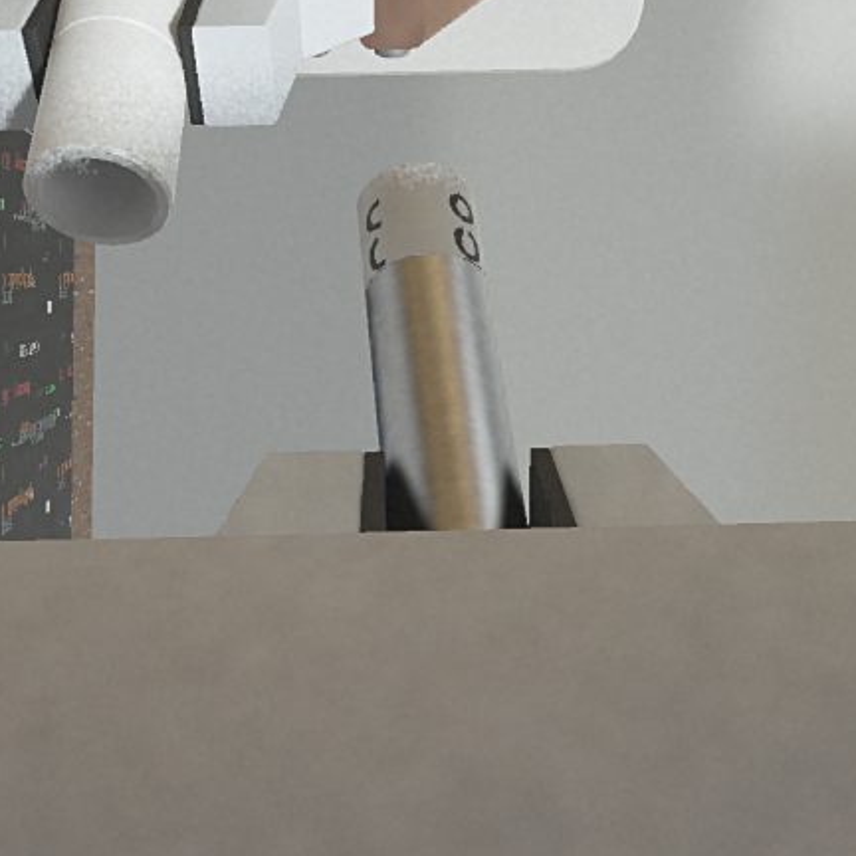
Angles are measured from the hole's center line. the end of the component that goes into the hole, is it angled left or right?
left
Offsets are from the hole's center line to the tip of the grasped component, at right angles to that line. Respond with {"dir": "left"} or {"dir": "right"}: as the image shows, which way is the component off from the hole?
{"dir": "right"}
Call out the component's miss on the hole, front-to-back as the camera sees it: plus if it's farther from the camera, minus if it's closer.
-10 mm
